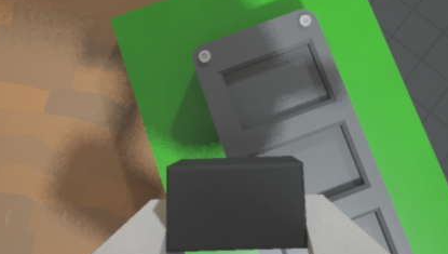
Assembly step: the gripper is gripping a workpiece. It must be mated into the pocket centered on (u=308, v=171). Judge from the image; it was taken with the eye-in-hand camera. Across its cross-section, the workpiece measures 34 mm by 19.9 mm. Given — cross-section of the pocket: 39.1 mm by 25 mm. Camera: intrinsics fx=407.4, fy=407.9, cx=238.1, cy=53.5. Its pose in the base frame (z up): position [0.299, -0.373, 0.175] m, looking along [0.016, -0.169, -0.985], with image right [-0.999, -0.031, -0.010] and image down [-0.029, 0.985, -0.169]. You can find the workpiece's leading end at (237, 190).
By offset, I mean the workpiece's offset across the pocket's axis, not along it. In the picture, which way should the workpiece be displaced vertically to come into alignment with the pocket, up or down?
Up
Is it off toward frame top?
No
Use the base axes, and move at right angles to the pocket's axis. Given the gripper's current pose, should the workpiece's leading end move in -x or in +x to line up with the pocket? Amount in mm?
-x, 28.0 mm
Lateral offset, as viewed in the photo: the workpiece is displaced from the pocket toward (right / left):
Left
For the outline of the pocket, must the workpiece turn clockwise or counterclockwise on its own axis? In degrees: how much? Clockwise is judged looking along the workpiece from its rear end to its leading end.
counterclockwise, 18 degrees
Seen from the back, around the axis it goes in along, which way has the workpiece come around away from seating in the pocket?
Clockwise
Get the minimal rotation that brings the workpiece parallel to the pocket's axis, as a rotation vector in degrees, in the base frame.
[0, 0, 0]
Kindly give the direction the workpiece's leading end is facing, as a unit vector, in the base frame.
[0.00, 0.01, -1.00]
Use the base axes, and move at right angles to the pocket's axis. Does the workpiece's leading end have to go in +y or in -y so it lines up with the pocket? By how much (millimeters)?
-y, 2.3 mm
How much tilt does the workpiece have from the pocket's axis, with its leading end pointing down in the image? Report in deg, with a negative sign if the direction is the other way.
0
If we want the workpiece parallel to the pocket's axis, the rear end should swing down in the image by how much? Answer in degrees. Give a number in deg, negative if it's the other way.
0
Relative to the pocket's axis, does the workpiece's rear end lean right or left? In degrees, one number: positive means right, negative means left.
0
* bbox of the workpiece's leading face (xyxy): [184, 158, 291, 223]
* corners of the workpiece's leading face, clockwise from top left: (184, 161), (288, 158), (291, 220), (184, 223)
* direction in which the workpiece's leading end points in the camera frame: [0.01, 0.18, 0.98]
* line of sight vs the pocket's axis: 11 degrees
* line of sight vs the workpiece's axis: 8 degrees
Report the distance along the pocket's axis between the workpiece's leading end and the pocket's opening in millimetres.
Hard to tell when looking along the axis: probably 29 to 48 mm. A side view would help.
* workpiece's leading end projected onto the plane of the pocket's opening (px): (238, 174)
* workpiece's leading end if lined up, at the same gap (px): (329, 186)
